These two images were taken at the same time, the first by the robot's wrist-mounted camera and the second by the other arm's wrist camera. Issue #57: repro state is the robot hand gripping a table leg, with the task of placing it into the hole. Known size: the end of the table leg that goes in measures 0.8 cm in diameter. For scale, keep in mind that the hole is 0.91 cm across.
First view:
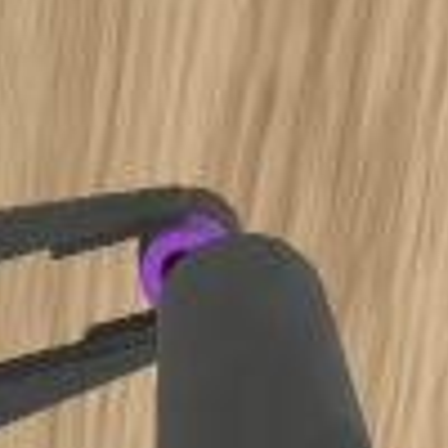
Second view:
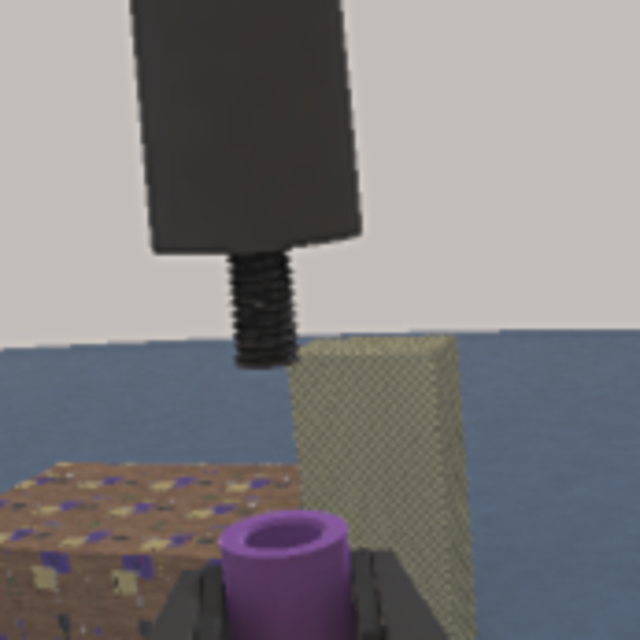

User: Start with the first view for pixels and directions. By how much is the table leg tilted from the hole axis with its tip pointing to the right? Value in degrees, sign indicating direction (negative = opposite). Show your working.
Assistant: Tip at [239, 290]
50 mm back along its center line: [254, 398]
If it were straight, that would be at [235, 393]
The difference has a component of 18.8 px to the right
At about 8.45 px/mm, that's 18.8 / 8.45 = 2.2 mm
Its tail end leans asin(2.2 / 50) = 3° that way, so its tip points to the left
So: -3
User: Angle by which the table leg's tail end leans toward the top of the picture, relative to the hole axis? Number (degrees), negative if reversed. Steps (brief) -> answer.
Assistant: Tip at [239, 290]
50 mm back along its center line: [254, 398]
If it were straight, that would be at [235, 393]
The difference has a component of 5.6 px toward the bottom of the picture
At about 8.05 px/mm, that's 5.6 / 8.05 = 0.7 mm
Its tail end leans asin(0.7 / 50) = 1° that way, so its tip points toward the top of the picture
So: -1
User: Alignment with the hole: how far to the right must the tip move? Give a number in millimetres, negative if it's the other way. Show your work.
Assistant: Tip at [239, 290], hole at [185, 276]
Gap along the axis ≈ 17.7 mm
Pushed straight in, it lands at [240, 263]
Its miss has a component of 54.8 px to the right
Scale that way ≈ 6.29 px/mm
Offset = 54.8 / 6.29 = 8.7 mm
So: -8.7
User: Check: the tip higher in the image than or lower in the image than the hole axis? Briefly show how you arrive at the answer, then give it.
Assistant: Tip at [239, 290], hole at [185, 276]
Gap along the axis ≈ 17.7 mm
Pushed straight in, it lands at [240, 263]
Its miss has a component of 12.5 px toward the top of the picture
Scale that way ≈ 6.11 px/mm
Offset = 12.5 / 6.11 = 2.0 mm
So: higher
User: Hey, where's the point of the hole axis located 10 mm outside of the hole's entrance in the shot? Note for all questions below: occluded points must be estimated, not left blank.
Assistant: [182, 292]
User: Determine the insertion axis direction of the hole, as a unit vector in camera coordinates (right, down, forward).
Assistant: [-0.02, -0.35, 0.94]
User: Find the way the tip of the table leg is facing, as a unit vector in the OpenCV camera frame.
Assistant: [-0.06, -0.36, 0.93]
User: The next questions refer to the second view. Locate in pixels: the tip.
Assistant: [268, 363]
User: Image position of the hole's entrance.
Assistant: [283, 532]
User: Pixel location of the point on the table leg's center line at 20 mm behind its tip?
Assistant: [252, 192]
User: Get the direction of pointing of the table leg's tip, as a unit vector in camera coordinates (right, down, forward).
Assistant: [0.09, 0.94, 0.33]
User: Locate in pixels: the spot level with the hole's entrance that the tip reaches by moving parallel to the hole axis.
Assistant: [284, 506]
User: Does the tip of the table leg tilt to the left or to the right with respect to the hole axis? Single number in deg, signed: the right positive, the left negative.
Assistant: -1
